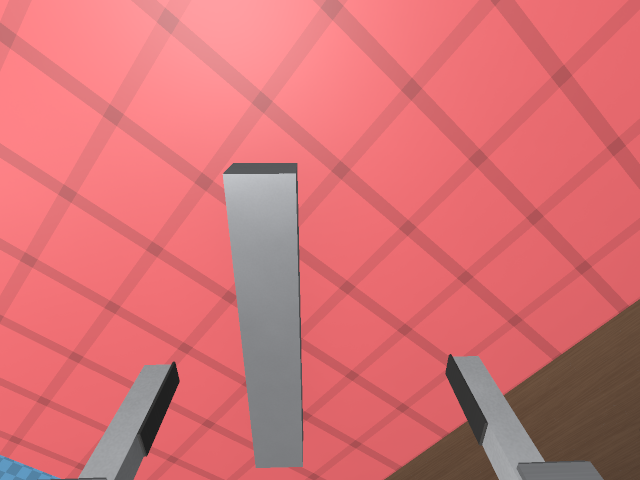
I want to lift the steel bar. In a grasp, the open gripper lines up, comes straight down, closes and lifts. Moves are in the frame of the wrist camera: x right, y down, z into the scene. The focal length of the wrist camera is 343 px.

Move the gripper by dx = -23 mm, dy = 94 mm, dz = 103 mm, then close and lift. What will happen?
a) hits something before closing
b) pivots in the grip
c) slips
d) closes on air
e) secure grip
b

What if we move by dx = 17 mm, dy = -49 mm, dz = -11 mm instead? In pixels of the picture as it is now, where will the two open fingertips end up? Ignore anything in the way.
(213, 246) and (505, 240)

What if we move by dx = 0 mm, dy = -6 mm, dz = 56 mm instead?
(220, 321) and (409, 317)

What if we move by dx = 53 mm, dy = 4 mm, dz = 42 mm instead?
(315, 347) and (518, 342)

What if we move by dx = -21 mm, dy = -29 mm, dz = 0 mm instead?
(124, 296) and (394, 290)
